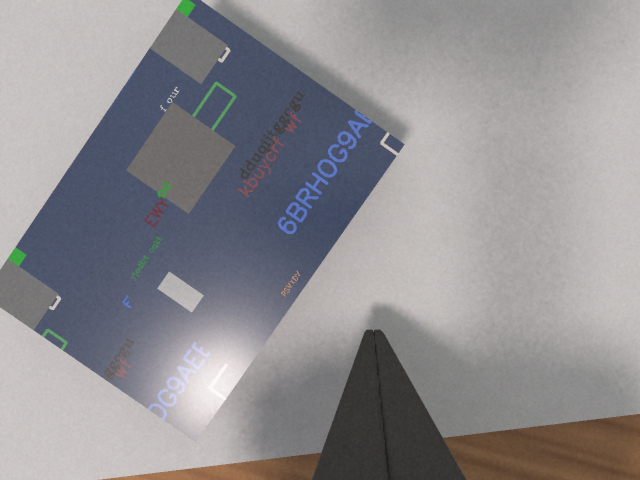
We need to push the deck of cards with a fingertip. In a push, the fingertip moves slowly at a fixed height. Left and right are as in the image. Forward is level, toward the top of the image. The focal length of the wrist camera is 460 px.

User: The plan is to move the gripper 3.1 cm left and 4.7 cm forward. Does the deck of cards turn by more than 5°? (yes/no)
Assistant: yes

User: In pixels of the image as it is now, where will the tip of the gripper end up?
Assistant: (256, 159)

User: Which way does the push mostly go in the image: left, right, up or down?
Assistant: up

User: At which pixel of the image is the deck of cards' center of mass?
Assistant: (201, 220)
